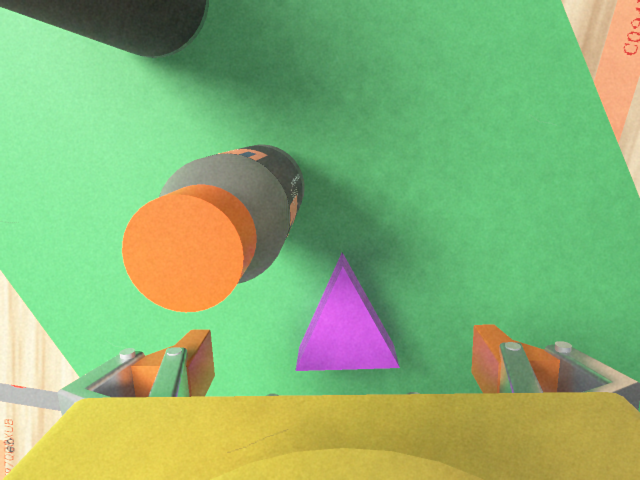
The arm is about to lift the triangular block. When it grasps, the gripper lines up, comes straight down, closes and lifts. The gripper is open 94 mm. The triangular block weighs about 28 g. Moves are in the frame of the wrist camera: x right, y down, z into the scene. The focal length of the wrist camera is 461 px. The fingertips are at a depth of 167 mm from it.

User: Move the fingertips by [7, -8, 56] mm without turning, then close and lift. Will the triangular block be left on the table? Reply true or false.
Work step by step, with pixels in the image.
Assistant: Open fingertips: [253, 308] and [448, 305]
Their height above the table: 12 mm
Way in: clear.
The fingers overlap it by 12 mm from their tips.
Width at the pads: 31 mm
Once gripped, the pads press on it about 25° from head-on.
Weight: about 28 g
Center of mass: [345, 325], 9 mm horizontally from the middle of where it's gripped
The pads can hold that.
Answer: false

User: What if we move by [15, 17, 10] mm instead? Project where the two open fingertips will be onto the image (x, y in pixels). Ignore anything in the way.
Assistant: [257, 389] and [503, 387]

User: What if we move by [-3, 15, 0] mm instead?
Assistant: [203, 395] and [462, 392]

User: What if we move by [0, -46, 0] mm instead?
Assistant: [212, 227] and [472, 221]
